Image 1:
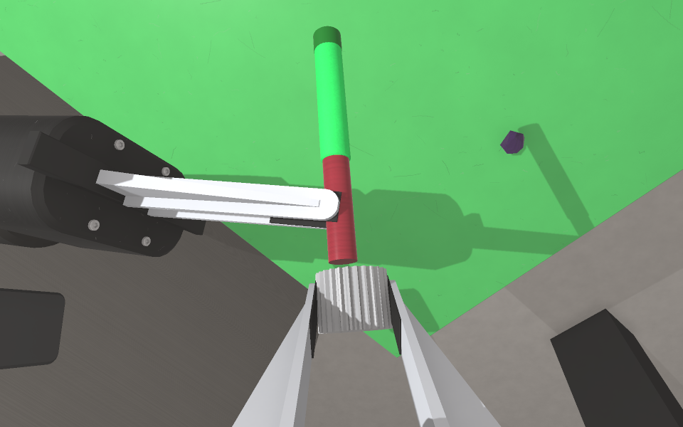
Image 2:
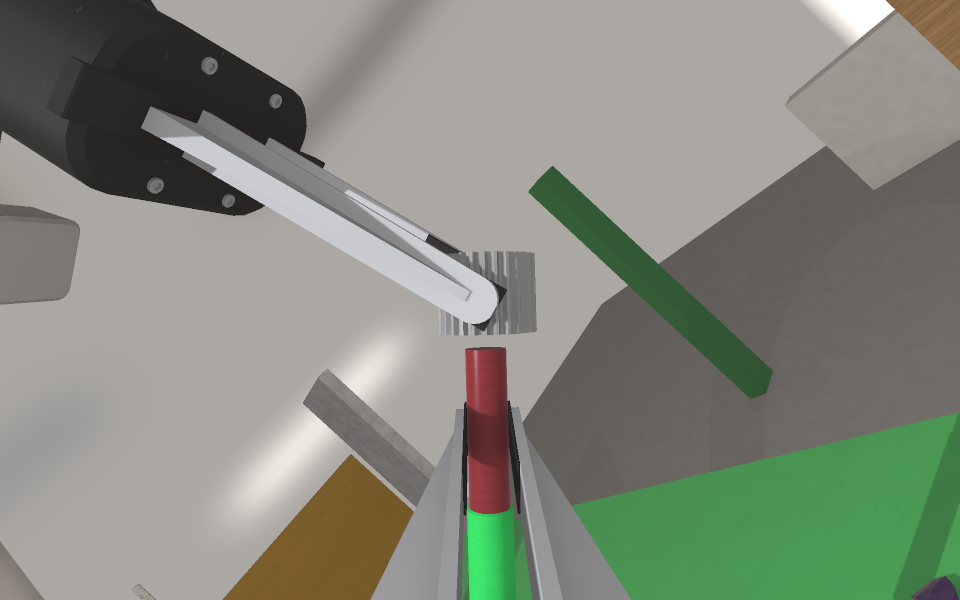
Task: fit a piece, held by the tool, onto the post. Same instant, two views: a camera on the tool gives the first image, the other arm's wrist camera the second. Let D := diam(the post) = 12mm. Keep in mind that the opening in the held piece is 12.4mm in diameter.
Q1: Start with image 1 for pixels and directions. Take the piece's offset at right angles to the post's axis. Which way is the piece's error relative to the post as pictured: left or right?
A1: Right
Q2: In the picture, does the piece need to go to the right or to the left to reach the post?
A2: It needs to go to the left.
